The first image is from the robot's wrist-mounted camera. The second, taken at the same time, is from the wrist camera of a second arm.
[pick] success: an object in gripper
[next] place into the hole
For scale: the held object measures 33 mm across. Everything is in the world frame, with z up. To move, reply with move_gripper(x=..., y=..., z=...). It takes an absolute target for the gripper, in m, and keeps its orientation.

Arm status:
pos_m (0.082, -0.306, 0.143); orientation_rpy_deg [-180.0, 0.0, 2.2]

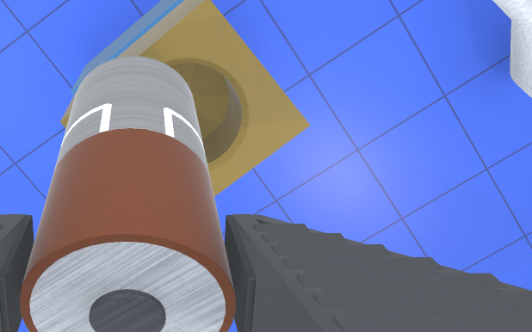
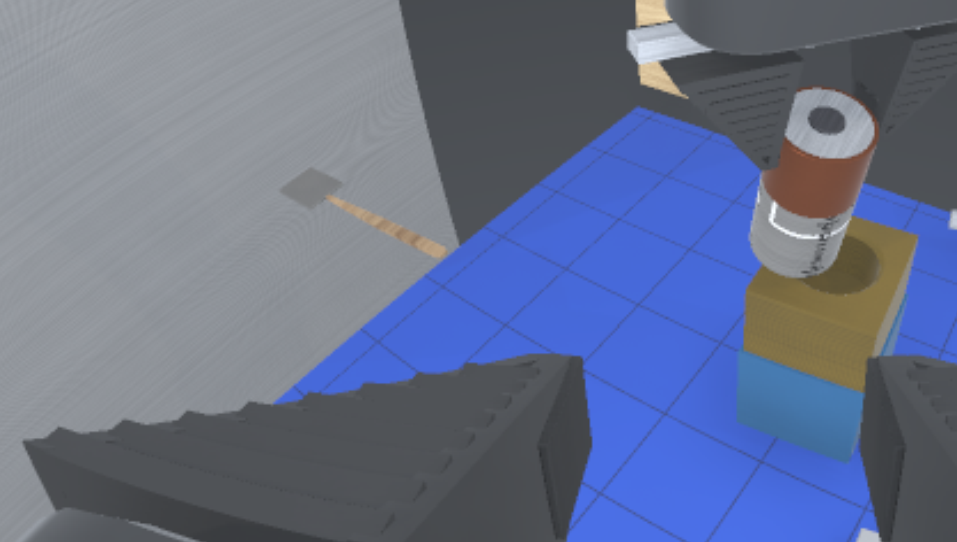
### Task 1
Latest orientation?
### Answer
[-180.0, 0.0, 2.2]
